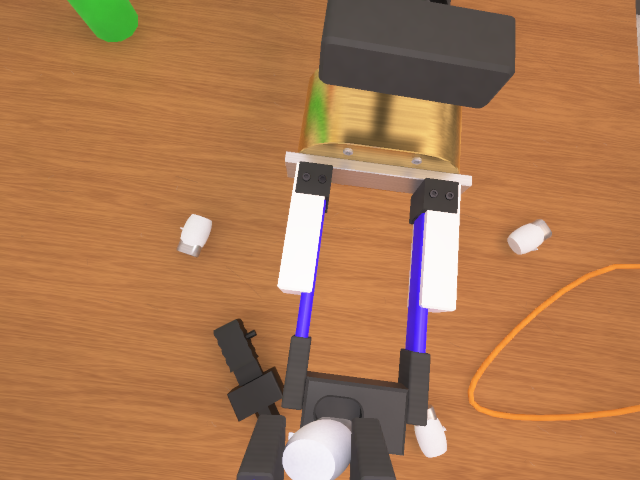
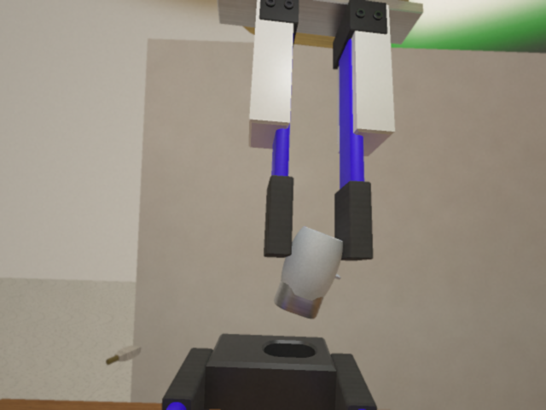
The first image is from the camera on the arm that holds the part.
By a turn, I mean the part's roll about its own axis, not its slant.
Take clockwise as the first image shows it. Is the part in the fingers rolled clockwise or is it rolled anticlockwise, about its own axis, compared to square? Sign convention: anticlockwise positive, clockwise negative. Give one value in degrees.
0
